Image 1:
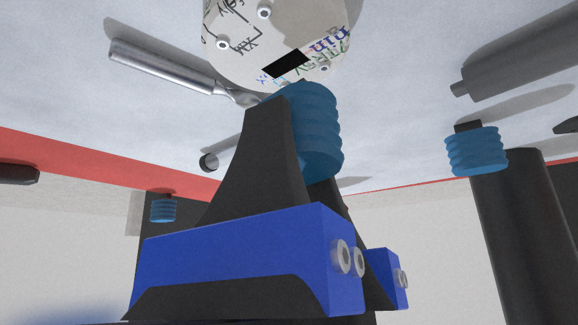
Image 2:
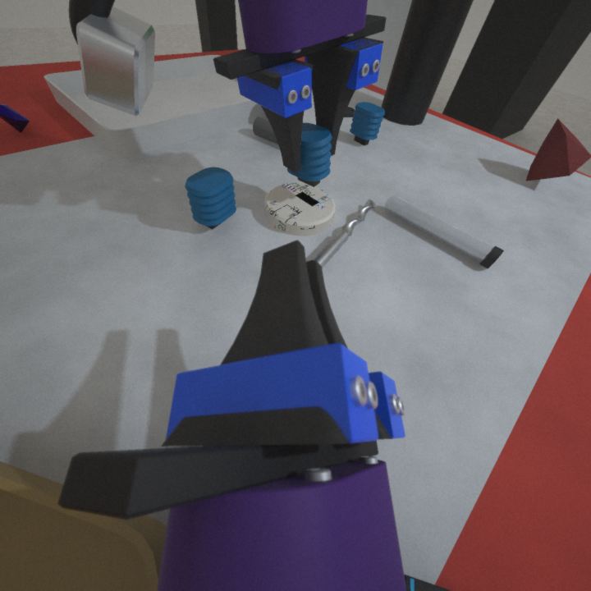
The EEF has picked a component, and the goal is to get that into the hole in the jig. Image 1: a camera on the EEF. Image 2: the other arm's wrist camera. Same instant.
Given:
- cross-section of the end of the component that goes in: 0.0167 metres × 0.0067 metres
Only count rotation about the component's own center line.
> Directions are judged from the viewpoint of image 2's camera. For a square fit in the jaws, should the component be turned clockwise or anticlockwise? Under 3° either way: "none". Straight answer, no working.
Clockwise

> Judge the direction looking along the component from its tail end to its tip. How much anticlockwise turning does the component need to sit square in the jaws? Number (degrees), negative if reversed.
-11
